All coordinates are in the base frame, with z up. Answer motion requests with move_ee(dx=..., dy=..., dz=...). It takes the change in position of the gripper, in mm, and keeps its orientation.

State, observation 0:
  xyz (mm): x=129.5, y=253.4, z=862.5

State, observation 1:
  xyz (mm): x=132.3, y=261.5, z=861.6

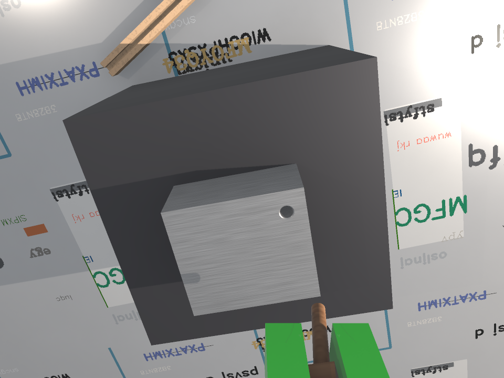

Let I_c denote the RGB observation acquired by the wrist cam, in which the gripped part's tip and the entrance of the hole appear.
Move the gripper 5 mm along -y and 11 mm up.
move_ee(dx=0.0, dy=-5.0, dz=11.0)
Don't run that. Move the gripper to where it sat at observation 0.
move_ee(dx=-2.8, dy=-8.1, dz=0.9)
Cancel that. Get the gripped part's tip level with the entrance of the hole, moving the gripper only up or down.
move_ee(dx=0.0, dy=0.0, dz=-29.3)
